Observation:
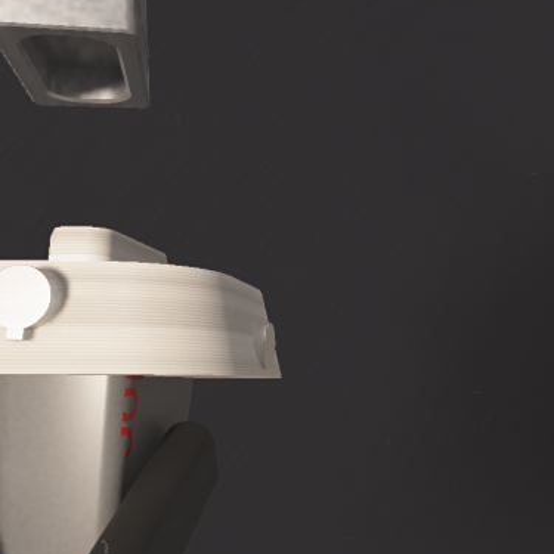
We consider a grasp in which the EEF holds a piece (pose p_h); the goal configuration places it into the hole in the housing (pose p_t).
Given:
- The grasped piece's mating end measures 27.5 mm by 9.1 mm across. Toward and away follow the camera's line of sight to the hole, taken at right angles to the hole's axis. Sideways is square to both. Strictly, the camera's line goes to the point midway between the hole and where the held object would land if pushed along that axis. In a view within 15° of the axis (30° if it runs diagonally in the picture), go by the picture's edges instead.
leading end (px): (114, 243)
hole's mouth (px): (79, 73)
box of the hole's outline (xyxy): [22, 36, 127, 102]
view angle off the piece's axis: 81°
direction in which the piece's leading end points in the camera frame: [0.00, -0.99, 0.15]
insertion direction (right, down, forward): [-0.07, -0.99, 0.09]
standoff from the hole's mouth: 28.6 mm
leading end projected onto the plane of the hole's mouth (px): (110, 69)

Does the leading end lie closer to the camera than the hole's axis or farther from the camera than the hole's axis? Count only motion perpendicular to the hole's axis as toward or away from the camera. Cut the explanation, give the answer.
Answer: closer

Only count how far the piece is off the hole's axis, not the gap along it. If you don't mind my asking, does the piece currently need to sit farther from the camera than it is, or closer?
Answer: farther

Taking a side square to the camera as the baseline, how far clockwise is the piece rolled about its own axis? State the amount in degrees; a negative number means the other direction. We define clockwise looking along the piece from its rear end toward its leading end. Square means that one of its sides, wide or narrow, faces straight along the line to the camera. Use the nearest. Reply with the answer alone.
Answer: -23

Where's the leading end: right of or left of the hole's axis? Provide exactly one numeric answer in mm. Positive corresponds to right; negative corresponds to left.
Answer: +4.6

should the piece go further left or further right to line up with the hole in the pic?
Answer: further left

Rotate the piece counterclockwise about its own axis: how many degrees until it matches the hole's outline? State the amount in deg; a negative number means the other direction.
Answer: -18

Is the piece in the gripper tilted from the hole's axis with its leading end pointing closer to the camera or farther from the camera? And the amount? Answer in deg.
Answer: 1° farther
